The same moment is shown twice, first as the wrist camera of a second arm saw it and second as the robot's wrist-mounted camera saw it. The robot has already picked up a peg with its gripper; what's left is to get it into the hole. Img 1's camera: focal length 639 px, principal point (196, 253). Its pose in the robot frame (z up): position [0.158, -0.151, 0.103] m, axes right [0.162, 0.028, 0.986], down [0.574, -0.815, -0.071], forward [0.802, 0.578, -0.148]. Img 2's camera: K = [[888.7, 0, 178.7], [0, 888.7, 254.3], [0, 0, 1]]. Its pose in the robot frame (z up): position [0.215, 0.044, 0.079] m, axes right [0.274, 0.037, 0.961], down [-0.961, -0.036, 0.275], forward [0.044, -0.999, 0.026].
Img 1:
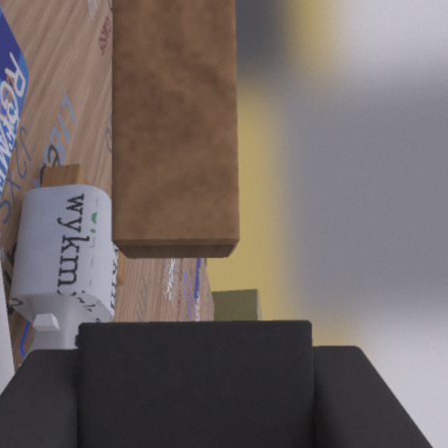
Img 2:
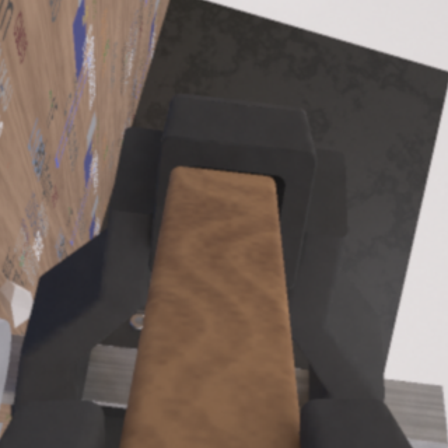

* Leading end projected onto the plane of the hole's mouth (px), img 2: (218, 195)
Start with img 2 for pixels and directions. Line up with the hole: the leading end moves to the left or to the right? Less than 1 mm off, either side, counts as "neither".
Right
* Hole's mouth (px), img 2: (230, 216)
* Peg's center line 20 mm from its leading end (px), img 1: (175, 113)
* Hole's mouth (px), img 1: (195, 322)
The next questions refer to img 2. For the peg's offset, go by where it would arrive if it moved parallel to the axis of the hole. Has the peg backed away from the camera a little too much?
No
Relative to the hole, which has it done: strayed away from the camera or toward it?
toward
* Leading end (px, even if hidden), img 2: (217, 217)
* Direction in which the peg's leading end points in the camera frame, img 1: [0.01, 0.99, -0.12]
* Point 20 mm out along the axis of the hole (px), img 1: (193, 174)
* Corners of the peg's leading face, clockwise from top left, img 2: (175, 168), (271, 179), (258, 264), (166, 254)
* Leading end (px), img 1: (176, 252)
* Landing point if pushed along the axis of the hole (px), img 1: (177, 323)
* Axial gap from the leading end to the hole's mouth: 10 mm
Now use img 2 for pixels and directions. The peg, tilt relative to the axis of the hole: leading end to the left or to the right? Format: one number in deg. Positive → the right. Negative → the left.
0.0
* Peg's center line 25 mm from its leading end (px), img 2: (214, 291)
